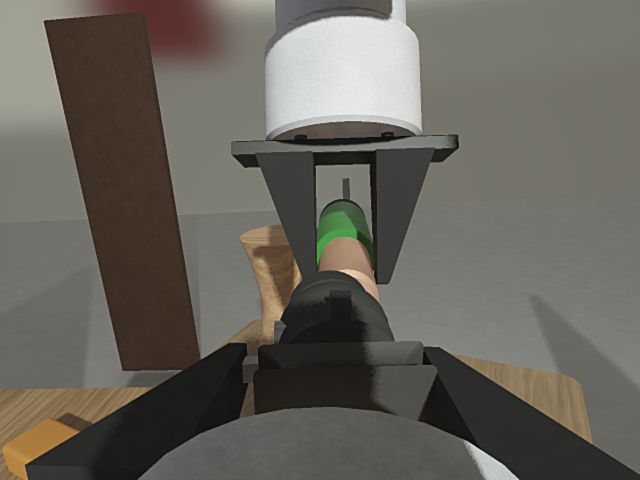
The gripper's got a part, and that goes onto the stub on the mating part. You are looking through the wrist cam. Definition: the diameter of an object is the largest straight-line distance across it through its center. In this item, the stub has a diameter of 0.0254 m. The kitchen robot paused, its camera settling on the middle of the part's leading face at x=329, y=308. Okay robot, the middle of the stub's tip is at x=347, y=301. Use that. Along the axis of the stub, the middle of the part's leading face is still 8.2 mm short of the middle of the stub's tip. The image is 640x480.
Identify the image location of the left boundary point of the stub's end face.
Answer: x=320, y=301
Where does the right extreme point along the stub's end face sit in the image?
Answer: x=374, y=301
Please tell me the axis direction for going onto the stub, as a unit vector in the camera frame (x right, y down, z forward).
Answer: [0.04, -0.27, 0.96]
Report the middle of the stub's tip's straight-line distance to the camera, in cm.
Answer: 16.2 cm
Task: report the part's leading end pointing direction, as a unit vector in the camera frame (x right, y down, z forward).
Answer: [-0.05, -0.26, 0.96]
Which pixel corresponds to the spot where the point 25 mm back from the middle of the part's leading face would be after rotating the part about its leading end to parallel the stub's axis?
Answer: x=327, y=342
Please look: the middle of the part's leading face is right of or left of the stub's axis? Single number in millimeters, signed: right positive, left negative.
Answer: -6.9
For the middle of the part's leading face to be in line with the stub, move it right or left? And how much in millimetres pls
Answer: 6.9 mm right
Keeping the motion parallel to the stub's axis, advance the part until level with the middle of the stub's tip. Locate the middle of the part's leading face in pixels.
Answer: x=329, y=299
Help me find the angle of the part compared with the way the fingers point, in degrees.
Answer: 5
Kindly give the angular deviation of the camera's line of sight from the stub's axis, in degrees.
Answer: 25
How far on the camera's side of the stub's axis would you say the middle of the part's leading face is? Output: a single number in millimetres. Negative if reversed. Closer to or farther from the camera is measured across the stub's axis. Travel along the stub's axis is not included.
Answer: 1.0
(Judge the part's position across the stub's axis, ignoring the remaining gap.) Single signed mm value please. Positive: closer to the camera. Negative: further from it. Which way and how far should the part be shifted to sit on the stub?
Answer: -1.0
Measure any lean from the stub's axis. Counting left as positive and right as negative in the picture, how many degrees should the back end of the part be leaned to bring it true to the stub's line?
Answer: 5°
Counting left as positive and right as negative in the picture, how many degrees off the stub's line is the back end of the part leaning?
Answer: -5°
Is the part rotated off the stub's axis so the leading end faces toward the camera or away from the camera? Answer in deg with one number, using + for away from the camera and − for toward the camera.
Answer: 1
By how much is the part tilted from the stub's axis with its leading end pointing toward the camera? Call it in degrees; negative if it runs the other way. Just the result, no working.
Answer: -1
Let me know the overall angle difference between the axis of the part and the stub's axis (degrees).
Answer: 5
